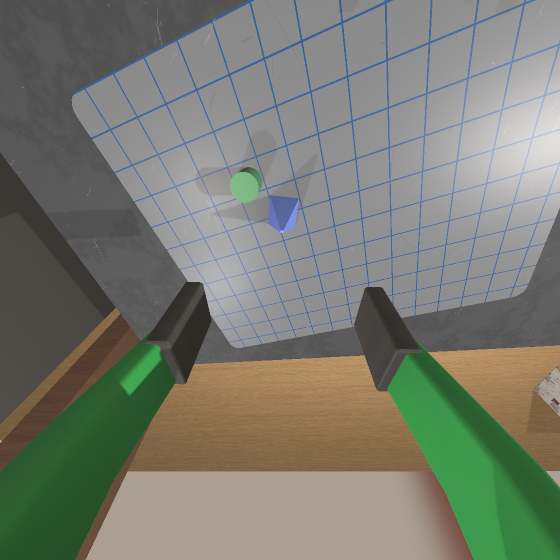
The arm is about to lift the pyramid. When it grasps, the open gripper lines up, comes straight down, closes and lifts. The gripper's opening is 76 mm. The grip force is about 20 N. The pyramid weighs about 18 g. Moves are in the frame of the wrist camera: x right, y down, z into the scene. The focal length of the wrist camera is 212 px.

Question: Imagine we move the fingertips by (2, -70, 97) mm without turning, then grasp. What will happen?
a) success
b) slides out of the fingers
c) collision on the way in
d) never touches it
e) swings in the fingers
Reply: a
